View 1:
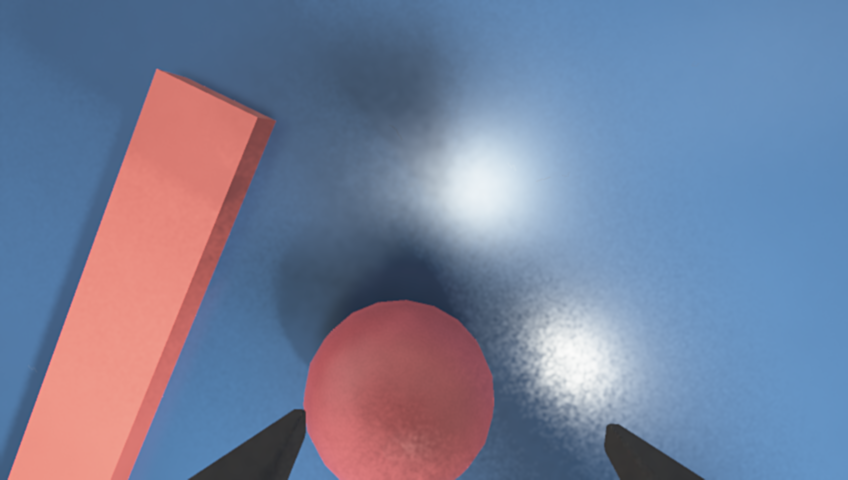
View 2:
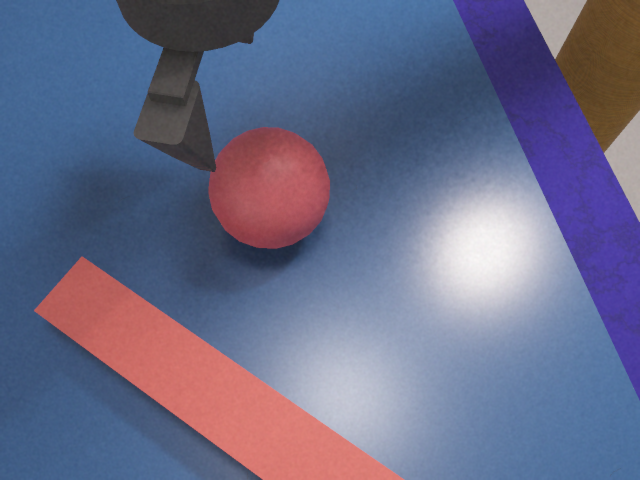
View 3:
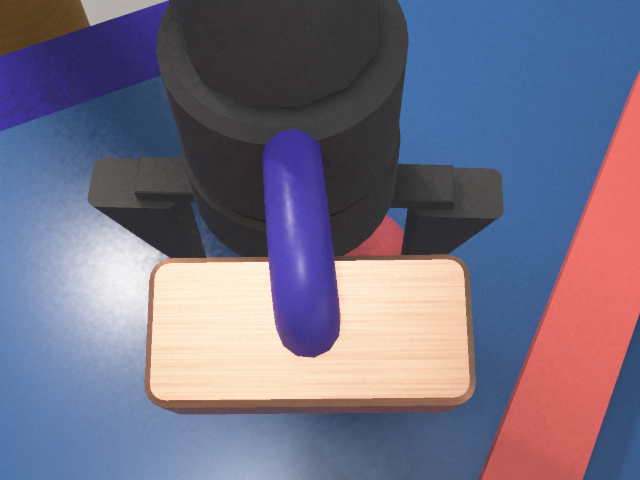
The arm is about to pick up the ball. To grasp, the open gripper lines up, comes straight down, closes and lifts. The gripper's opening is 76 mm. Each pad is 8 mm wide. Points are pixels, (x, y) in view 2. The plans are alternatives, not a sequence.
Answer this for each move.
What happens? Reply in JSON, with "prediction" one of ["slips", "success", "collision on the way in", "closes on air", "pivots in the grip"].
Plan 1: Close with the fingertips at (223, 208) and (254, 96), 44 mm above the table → {"prediction": "collision on the way in"}
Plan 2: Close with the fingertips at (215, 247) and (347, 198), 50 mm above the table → {"prediction": "slips"}
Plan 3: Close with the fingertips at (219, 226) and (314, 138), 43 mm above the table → {"prediction": "success"}
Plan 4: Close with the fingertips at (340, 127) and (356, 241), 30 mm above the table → {"prediction": "closes on air"}
